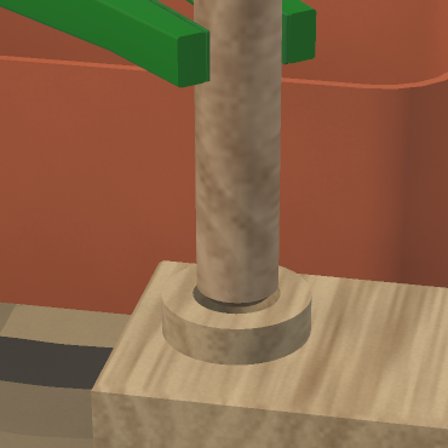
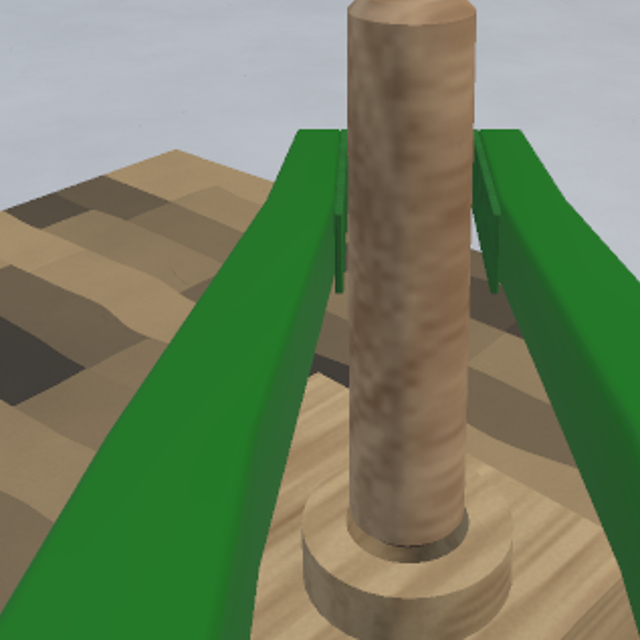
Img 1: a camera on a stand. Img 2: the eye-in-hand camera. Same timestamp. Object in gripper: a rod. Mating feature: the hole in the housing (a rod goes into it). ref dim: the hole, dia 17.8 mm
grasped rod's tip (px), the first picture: [237, 292]
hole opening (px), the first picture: [236, 293]
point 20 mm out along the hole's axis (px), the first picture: [236, 202]
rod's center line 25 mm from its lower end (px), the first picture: [237, 179]
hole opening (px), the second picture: [407, 519]
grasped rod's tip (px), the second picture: [406, 517]
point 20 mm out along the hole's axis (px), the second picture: [408, 396]
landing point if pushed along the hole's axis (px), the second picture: [406, 518]
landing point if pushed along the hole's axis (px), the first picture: [237, 293]
